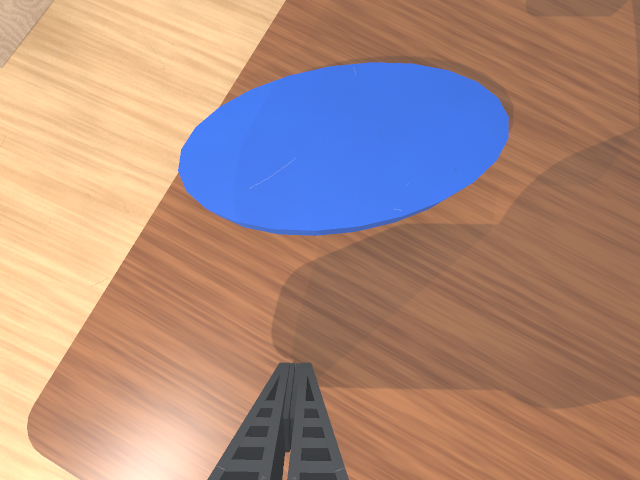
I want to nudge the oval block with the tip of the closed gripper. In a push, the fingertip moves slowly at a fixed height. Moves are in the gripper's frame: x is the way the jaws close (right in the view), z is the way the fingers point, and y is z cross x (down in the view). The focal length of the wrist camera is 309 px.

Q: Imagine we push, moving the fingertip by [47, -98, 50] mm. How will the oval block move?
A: It slides, and turns counterclockwise by about 40° (seen from above).
